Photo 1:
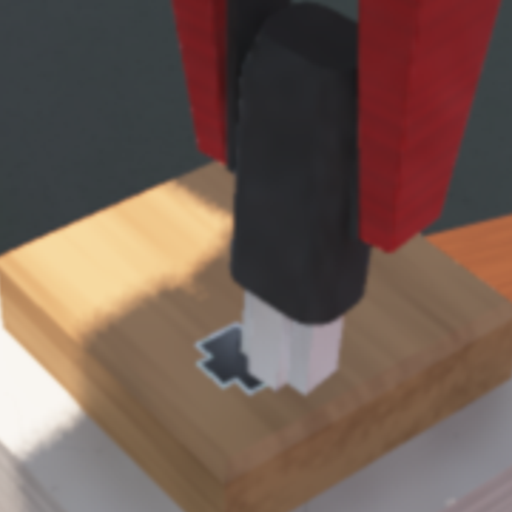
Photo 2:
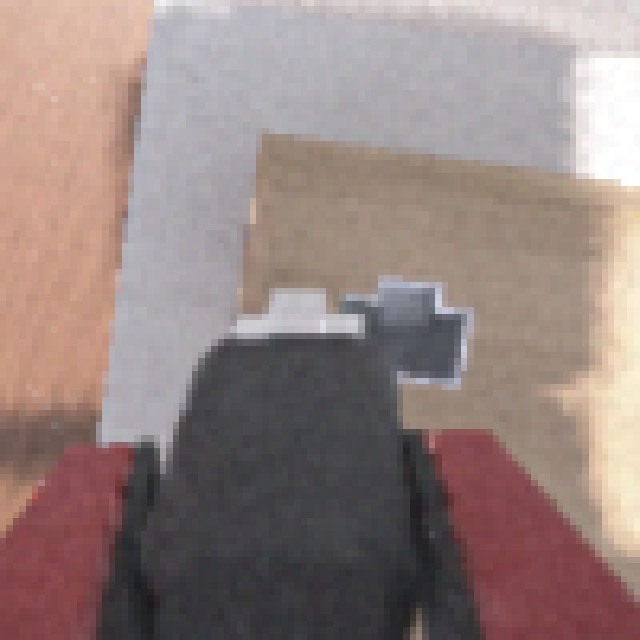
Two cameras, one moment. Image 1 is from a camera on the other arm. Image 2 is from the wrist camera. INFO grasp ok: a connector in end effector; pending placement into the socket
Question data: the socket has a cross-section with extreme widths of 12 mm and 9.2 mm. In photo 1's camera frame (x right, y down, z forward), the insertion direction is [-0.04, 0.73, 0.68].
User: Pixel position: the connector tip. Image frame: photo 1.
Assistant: (288, 361)

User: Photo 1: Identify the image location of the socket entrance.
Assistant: (243, 357)

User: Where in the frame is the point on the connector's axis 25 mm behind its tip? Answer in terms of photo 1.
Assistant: (302, 223)

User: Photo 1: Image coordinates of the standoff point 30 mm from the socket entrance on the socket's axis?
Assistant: (247, 190)

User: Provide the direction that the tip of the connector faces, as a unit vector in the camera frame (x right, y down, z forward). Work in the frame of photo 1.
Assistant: [-0.07, 0.70, 0.71]

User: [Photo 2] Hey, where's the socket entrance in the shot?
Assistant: (401, 341)

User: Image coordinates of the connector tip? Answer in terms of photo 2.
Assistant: (301, 347)

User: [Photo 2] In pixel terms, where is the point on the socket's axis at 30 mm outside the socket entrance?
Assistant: (437, 465)

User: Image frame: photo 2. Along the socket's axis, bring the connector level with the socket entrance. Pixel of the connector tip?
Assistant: (299, 323)

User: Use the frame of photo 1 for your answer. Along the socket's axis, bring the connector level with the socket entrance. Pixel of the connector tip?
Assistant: (286, 398)

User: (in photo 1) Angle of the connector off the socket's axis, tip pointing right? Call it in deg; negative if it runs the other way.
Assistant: -2

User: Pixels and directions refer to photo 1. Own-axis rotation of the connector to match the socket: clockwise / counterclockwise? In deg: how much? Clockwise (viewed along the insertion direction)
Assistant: 10 degrees clockwise

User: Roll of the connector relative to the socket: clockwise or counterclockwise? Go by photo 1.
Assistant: counterclockwise

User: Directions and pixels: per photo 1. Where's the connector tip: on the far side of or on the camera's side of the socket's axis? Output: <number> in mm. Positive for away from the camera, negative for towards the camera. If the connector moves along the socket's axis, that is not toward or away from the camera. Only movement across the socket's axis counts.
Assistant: -8

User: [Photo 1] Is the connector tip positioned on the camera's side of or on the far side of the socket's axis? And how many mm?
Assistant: 8 mm to the camera's side

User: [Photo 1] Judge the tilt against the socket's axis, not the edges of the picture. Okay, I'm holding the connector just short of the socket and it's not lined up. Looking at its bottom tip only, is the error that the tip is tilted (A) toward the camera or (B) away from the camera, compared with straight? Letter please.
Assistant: B

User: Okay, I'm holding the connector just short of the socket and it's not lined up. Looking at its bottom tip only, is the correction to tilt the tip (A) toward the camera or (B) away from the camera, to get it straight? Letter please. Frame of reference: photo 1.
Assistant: A

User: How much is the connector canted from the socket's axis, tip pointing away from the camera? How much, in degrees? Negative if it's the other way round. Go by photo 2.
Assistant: 1
